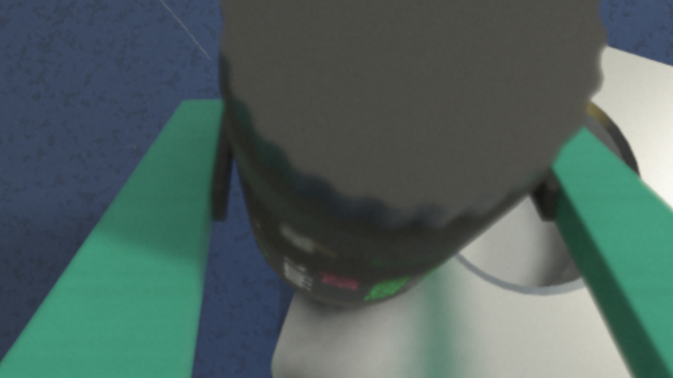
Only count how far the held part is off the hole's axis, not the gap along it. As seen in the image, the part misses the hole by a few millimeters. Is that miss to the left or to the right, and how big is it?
To the left, 41.3 mm

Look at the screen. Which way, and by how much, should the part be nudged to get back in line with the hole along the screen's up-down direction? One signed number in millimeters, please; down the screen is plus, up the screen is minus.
-5.4 mm

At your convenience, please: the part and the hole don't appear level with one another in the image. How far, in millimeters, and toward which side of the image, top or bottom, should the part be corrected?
Toward the top, 5.4 mm

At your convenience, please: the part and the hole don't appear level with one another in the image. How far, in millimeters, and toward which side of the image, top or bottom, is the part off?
Toward the bottom, 5.4 mm
